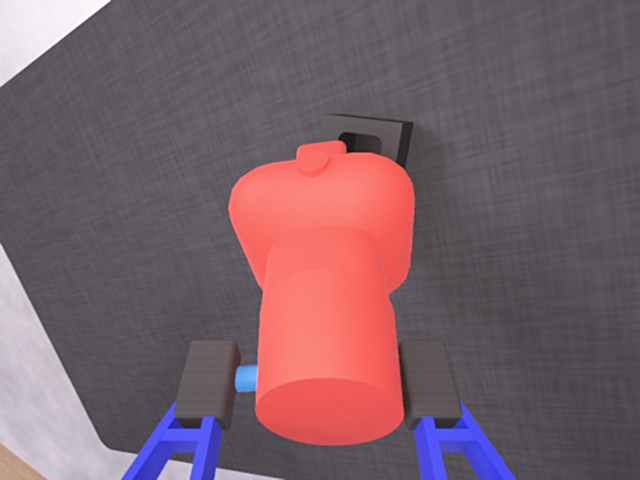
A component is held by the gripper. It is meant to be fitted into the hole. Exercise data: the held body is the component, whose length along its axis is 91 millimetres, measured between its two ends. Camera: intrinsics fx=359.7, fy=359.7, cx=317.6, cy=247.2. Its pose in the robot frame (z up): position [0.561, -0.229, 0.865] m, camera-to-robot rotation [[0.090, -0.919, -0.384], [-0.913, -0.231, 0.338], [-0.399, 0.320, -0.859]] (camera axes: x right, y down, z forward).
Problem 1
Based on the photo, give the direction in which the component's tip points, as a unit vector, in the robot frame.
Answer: [0.41, 0.40, -0.82]

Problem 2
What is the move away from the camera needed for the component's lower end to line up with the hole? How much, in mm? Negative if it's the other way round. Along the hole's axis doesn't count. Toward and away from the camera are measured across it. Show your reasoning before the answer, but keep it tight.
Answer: Tip at (325, 170), hole at (356, 166)
Gap along the axis ≈ 18.2 mm
Pushed straight in, it lands at (341, 165)
Its miss has a component of 13.7 px farther from the camera
Scale that way ≈ 2.22 px/mm
Offset = 13.7 / 2.22 = 6.2 mm
Answer: -6.2

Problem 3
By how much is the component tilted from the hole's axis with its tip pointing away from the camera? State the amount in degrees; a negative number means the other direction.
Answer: 11

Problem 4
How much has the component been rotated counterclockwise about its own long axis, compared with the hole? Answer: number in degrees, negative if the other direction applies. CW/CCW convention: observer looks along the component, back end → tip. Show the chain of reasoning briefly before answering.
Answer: Across its tip, its midline runs from (303, 173) to (346, 168)
Matched to the hole, that would run from (303, 170) to (346, 170)
So it's rolled about 8° counterclockwise
Answer: 8

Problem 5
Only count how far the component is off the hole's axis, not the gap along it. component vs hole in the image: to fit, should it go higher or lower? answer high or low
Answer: low

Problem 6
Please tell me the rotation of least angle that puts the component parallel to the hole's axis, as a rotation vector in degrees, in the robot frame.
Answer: [-24, 25, 0]

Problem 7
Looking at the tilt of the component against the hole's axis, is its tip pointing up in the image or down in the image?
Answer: Up

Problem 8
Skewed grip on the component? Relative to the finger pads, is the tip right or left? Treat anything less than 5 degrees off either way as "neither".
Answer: neither

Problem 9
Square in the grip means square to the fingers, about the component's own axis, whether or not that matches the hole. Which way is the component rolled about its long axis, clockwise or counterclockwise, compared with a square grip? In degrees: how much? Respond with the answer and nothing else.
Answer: Counterclockwise, 8 degrees

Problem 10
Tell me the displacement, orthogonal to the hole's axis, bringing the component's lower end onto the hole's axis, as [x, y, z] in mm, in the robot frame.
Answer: [0.3, -6.8, 0.0]
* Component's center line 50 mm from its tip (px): (327, 270)
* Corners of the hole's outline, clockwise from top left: (338, 130), (383, 136), (373, 201), (332, 193)
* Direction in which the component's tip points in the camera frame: [0.00, -0.73, 0.68]
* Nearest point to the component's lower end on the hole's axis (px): (341, 172)
